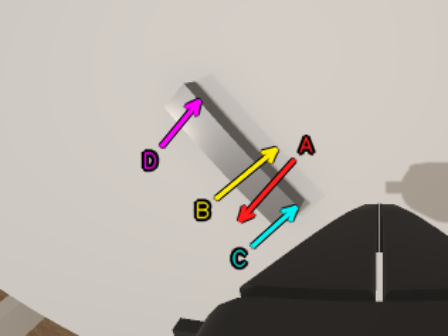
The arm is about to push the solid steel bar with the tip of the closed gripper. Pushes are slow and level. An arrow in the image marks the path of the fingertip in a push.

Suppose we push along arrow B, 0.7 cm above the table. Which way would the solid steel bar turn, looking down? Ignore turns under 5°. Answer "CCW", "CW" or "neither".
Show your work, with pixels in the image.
The push goes from [216, 198] to [275, 149].
In the image, it goes mostly right.
The center of mass is at [233, 154].
The push's line passes below the center of mass.
Pushing right, below the center of mass, turns it counterclockwise.
Answer: CCW
